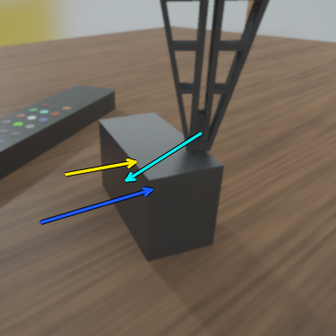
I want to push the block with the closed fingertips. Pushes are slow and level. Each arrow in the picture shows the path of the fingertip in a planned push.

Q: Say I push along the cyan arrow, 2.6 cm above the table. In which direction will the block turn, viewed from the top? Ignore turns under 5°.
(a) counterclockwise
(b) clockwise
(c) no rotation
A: a
